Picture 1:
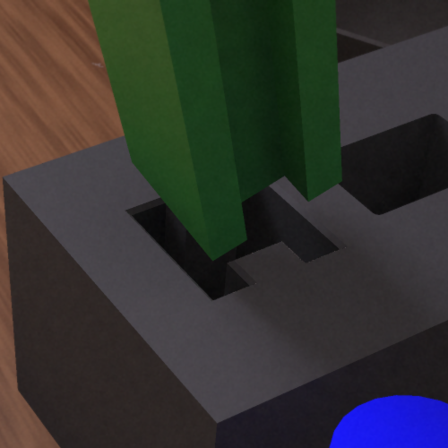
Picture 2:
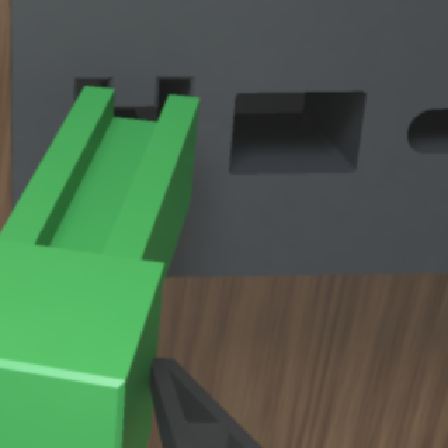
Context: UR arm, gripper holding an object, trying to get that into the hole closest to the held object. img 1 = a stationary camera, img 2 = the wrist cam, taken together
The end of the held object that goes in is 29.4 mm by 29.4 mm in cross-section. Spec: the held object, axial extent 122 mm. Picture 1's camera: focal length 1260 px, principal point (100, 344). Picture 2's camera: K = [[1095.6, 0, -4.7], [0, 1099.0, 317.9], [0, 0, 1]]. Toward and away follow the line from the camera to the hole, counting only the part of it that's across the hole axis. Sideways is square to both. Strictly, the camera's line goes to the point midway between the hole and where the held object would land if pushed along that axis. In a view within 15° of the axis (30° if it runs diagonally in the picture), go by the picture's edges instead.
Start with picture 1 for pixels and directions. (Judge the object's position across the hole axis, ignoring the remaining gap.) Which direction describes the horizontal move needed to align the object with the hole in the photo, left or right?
Right
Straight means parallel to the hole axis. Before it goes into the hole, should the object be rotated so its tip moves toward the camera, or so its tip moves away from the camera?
It should be rotated so its tip moves toward the camera.
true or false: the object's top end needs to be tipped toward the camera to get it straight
false
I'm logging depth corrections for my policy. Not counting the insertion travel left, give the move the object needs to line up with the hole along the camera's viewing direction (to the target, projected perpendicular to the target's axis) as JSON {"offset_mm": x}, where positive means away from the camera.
{"offset_mm": -1.5}
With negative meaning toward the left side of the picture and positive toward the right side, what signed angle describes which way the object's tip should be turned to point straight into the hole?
-8°
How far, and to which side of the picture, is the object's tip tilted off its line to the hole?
8° to the right
